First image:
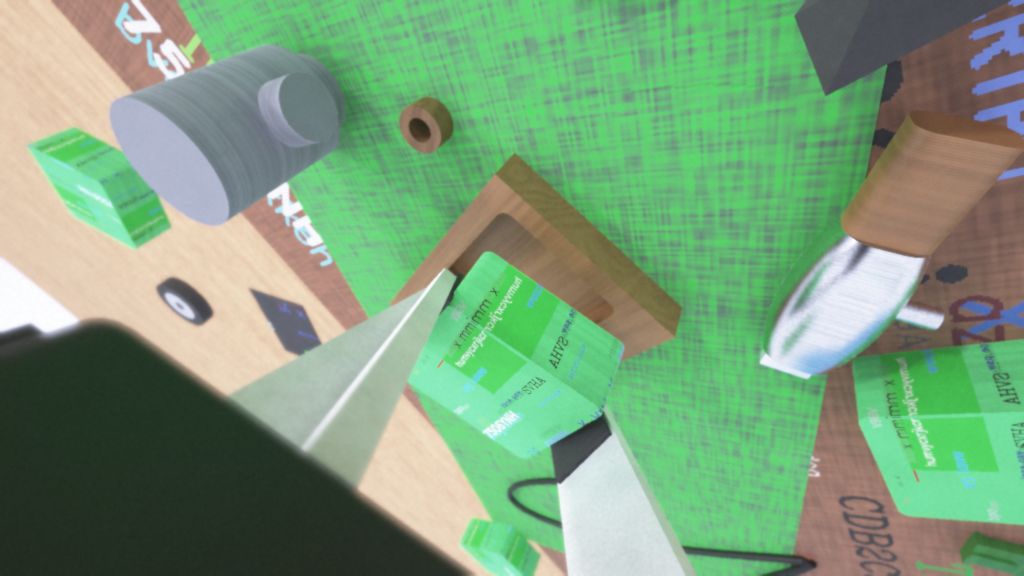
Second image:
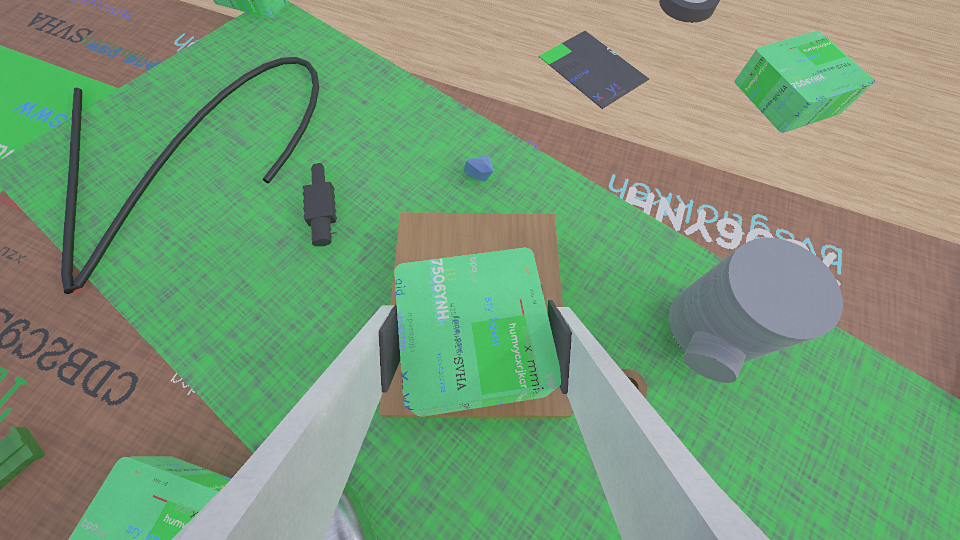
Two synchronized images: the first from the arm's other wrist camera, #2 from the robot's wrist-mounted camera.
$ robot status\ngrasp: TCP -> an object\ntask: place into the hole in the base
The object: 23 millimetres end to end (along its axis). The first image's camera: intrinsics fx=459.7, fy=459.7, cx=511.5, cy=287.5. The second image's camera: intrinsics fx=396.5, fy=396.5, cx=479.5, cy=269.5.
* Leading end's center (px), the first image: (521, 336)
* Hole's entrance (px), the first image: (519, 294)
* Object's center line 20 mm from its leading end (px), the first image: (495, 384)
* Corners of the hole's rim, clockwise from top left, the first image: (503, 208), (618, 311), (532, 360), (436, 280)
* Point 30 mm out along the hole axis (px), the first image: (483, 355)
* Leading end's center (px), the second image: (473, 339)
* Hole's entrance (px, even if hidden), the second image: (487, 333)
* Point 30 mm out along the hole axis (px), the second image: (489, 311)
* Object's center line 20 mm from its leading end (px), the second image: (473, 324)
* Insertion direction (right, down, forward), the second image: [-0.01, 0.42, 0.91]
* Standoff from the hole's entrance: 20.6 mm
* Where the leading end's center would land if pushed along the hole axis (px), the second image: (473, 352)
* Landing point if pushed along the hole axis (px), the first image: (544, 295)
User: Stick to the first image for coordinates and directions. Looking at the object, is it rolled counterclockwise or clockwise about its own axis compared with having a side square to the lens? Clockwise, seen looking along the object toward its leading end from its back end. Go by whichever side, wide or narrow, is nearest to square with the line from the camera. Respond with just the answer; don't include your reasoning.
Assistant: Clockwise
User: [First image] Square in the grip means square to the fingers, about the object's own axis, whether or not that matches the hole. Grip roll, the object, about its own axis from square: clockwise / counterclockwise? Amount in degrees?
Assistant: Counterclockwise, 9°
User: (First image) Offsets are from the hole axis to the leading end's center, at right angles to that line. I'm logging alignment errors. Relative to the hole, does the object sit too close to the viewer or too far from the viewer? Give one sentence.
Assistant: It sits too close to the viewer.
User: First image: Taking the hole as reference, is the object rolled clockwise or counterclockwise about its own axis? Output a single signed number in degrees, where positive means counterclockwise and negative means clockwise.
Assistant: 9
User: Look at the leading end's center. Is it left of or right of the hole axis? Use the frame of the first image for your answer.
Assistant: Right
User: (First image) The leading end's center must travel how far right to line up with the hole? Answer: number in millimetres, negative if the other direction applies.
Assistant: -7.7
